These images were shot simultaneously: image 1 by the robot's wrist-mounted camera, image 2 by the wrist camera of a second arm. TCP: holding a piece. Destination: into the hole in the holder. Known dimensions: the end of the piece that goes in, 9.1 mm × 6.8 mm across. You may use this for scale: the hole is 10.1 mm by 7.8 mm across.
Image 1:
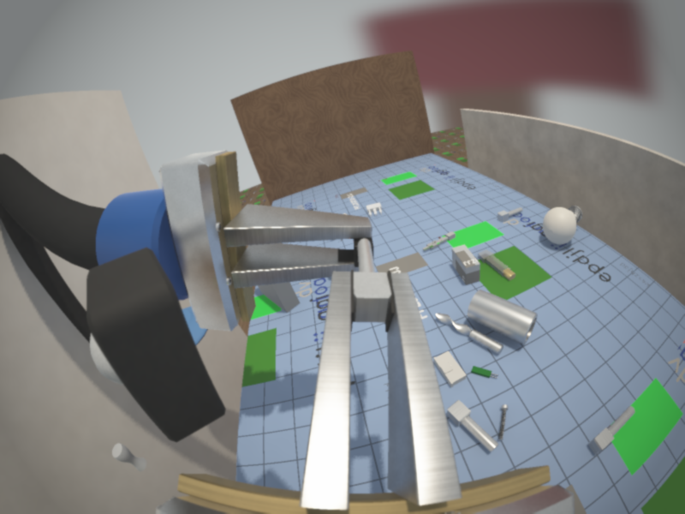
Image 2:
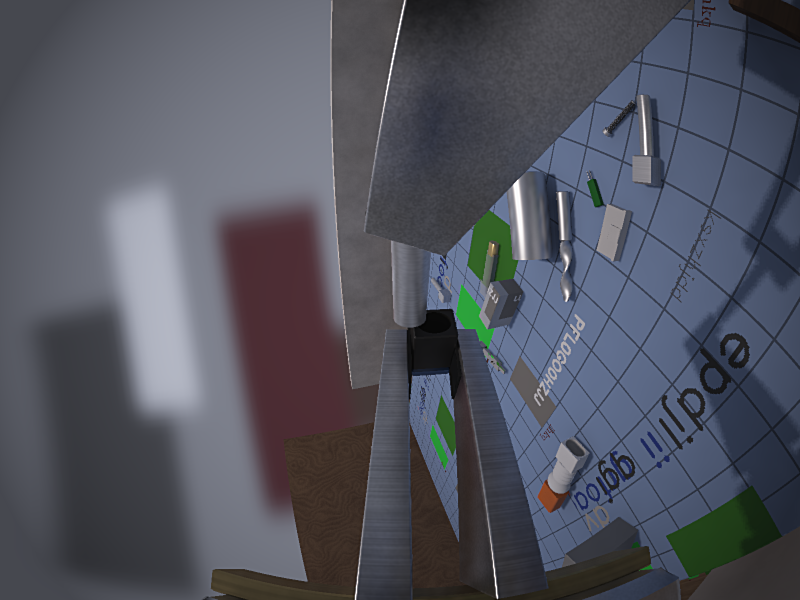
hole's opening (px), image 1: (363, 256)
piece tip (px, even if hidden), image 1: (364, 246)
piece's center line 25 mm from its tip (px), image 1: (367, 270)
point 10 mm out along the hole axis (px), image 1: (364, 266)
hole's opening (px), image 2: (434, 322)
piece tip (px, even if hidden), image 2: (409, 319)
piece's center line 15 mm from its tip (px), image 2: (410, 281)
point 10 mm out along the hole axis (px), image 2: (437, 299)
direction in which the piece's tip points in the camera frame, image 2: [0.01, 0.67, 0.74]
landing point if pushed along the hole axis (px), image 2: (409, 323)
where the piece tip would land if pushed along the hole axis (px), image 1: (363, 244)
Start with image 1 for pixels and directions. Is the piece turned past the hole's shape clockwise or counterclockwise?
clockwise
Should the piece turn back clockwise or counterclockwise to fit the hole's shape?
counterclockwise
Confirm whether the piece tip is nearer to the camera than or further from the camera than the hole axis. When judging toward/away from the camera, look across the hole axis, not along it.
nearer
